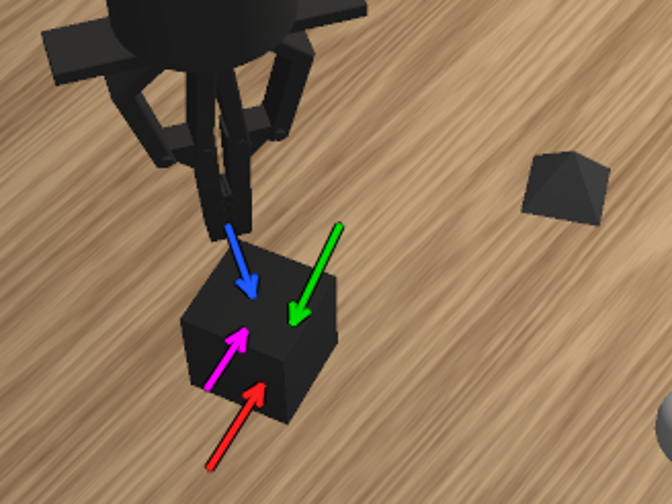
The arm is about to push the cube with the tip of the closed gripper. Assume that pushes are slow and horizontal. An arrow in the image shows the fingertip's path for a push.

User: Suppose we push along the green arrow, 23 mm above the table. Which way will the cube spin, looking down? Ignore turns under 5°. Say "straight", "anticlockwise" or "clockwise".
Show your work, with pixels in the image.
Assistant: The push goes from (339, 226) to (293, 322).
In the image, it goes mostly down.
The center of mass is at (261, 331).
The push's line passes right of the center of mass.
Pushing down, right of the center of mass, turns it clockwise.
Answer: clockwise
